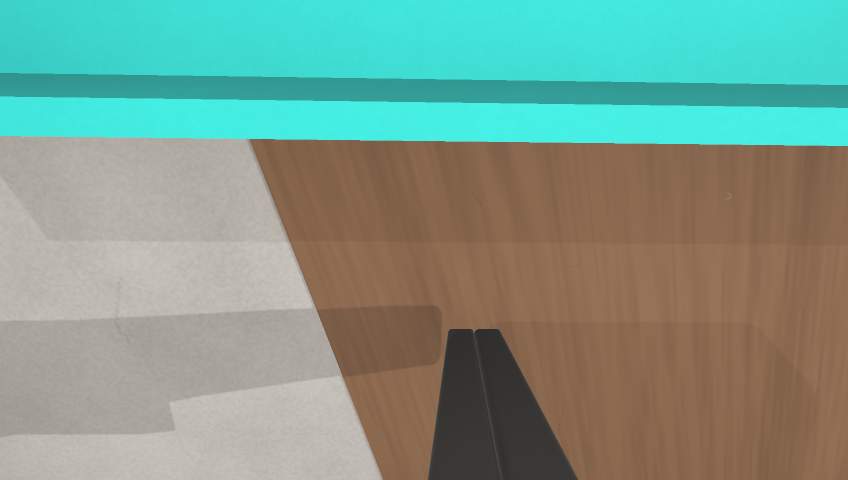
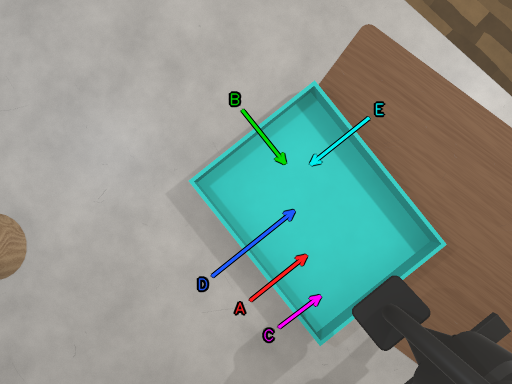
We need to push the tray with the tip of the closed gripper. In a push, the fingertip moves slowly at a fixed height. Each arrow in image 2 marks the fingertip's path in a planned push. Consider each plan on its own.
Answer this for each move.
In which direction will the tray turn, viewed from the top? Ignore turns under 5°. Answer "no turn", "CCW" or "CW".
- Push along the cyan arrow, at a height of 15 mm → CCW
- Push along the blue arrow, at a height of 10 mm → CW
